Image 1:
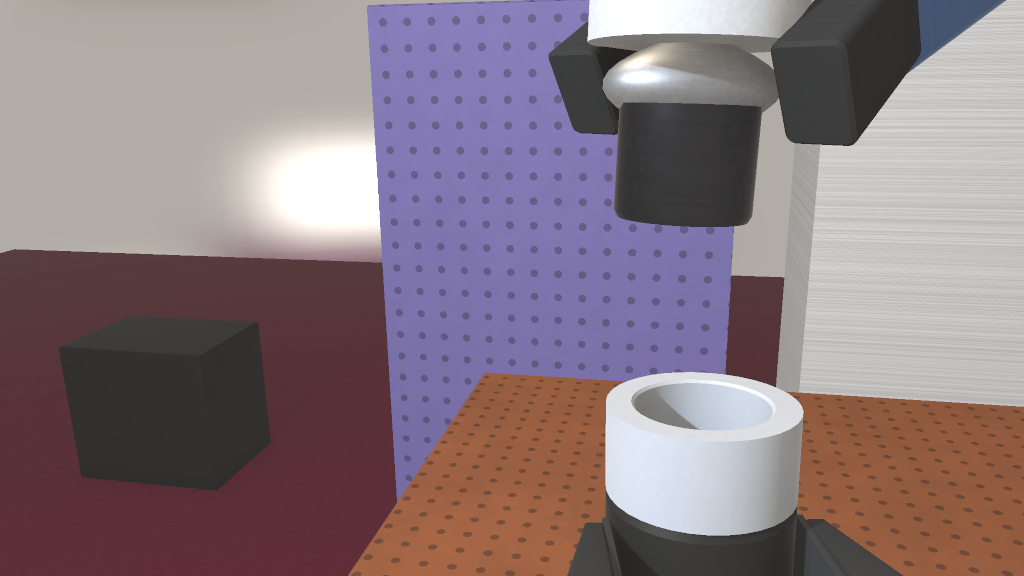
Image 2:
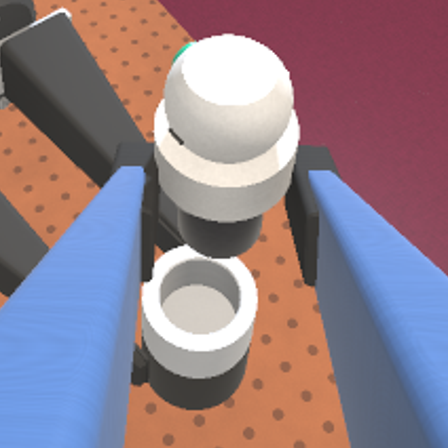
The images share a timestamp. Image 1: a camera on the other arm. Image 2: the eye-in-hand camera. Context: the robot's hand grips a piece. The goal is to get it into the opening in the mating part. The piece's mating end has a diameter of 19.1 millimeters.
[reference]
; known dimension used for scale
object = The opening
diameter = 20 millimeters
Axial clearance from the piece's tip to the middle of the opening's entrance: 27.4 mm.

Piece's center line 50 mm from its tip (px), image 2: (229, 76)
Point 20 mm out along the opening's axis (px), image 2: (204, 248)
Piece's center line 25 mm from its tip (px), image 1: (695, 33)
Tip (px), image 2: (219, 222)
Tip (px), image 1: (681, 218)
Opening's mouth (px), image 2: (199, 294)
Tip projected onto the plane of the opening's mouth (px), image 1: (676, 401)
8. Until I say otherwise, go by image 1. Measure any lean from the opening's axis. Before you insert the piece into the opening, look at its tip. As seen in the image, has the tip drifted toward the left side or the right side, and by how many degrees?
The left side, 2.7 degrees
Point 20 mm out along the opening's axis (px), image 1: (706, 270)
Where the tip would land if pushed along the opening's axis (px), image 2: (212, 287)
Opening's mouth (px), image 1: (702, 402)
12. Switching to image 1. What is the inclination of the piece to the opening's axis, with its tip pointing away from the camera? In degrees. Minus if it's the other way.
-1.5
